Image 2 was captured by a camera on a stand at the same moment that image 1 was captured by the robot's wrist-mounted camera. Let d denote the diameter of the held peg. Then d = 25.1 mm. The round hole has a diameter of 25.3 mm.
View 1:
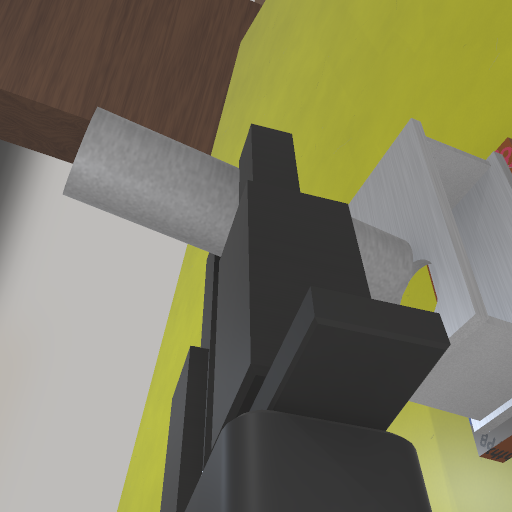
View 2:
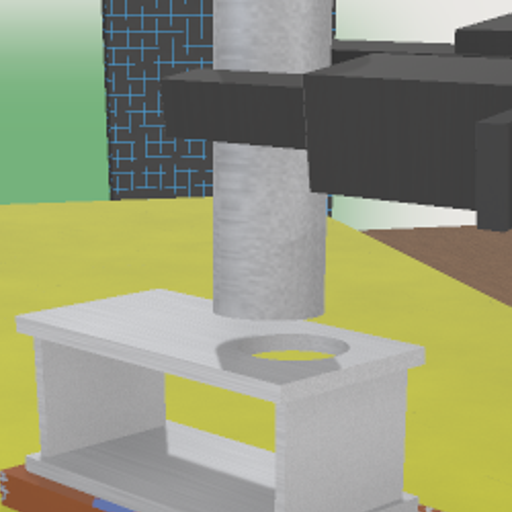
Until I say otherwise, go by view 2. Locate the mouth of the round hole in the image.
x=293, y=346
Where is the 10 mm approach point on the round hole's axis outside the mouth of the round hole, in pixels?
x=294, y=302
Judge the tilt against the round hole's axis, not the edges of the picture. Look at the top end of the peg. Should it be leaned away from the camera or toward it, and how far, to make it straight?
Toward the camera, 3.7 degrees
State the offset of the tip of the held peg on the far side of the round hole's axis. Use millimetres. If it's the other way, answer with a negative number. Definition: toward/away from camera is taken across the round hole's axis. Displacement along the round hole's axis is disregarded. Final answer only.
4
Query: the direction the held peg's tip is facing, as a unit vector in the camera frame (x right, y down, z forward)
[-0.02, 0.94, 0.35]
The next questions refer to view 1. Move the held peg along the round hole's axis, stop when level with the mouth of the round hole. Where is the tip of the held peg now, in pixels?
x=406, y=284
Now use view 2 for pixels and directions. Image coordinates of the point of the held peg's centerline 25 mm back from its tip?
x=270, y=197
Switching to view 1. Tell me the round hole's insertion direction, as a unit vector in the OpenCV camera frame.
[0.93, 0.30, 0.22]
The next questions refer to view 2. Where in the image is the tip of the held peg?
x=268, y=311
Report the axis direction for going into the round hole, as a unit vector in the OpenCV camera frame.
[-0.01, 0.91, 0.41]
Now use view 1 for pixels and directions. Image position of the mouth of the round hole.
x=411, y=300
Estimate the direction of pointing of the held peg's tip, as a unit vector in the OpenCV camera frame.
[0.90, 0.36, 0.23]
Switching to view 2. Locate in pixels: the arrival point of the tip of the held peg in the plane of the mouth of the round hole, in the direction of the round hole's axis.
x=268, y=341
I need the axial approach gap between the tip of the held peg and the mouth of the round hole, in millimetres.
7
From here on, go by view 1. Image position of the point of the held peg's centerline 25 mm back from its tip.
x=315, y=248
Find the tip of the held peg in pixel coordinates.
x=386, y=277
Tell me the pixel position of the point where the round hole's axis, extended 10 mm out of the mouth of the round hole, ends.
x=382, y=290
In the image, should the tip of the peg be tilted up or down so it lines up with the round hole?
up
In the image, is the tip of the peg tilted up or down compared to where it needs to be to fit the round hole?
down
